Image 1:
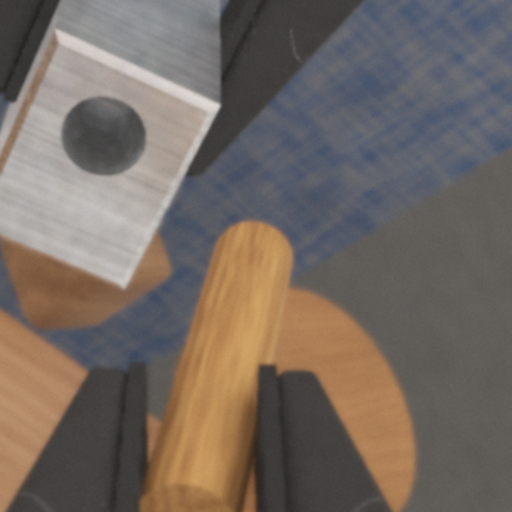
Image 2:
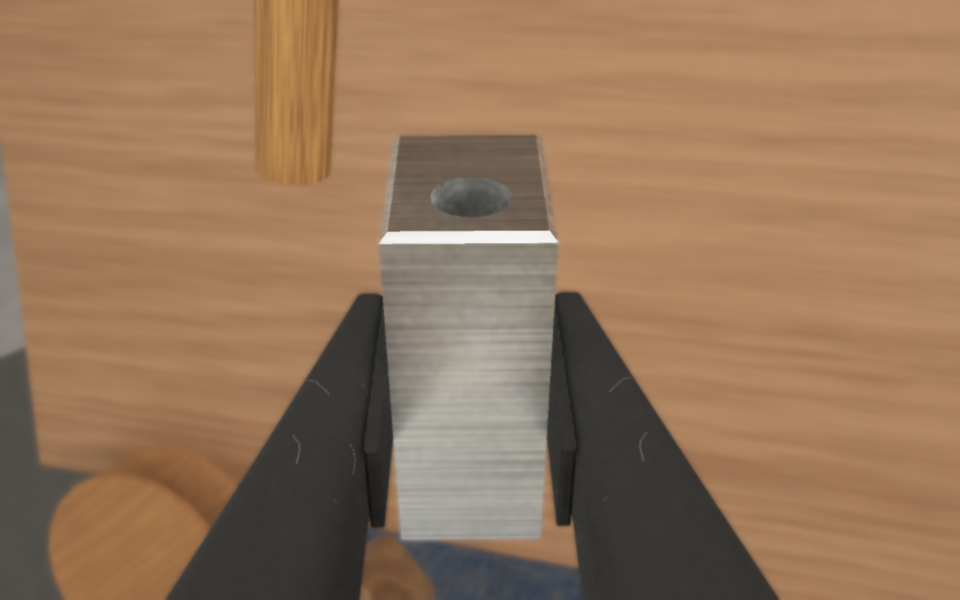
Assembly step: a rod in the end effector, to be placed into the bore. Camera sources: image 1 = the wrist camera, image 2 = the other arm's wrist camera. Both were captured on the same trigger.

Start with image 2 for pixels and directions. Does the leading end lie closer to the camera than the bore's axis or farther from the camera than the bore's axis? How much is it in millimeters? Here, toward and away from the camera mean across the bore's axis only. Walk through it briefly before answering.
Image 2: leading end at (292, 168), bore at (471, 196)
Image 1: leading end at (253, 257), bore at (103, 136)
Let g be the gap along the axis, d the offset away from image 2's camera, and s the offset to the right in image 2
s ≈ -19.9 mm
In image 2 it looks 3.3 mm out along the axis: 0.87 g + 0.49 d + 0.05 s = 3.3
In image 1 it looks 10.0 mm out along the axis: 0.4 g + 0.91 d - 0.14 s = 10.0
Solving: g = 0.6 mm, d = 7.7 mm
Answer: 7.7 mm farther

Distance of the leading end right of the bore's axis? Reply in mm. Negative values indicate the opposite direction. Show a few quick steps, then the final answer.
Leading end at (292, 168), bore at (471, 196)
Gap along the axis ≈ 0.8 mm
Pushed straight in, it lands at (293, 174)
Its miss has a component of 175.3 px left
Scale that way ≈ 8.81 px/mm
Offset = 175.3 / 8.81 = 19.9 mm
Answer: -19.9

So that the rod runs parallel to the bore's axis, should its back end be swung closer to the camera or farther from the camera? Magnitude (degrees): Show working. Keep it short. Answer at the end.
Leading end at (292, 168)
10 mm back along its center line: (294, 85)
If it were straight, that would be at (282, 86)
The difference has a component of 1.6 px farther from the camera
At about 3.62 px/mm, that's 1.6 / 3.62 = 0.4 mm
Its back end leans asin(0.4 / 10) = 2° that way, so its leading end points closer to the camera
Answer: 2° closer
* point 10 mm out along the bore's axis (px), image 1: (96, 176)
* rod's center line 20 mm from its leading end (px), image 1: (229, 351)
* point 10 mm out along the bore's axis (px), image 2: (470, 113)
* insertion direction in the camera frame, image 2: [0.00, 0.81, 0.59]
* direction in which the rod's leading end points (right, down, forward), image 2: [-0.13, 0.84, 0.53]
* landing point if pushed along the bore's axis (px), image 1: (253, 253)

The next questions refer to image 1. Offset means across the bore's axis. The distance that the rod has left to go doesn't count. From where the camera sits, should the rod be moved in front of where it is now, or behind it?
in front

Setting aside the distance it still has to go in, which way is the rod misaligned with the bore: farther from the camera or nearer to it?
Farther
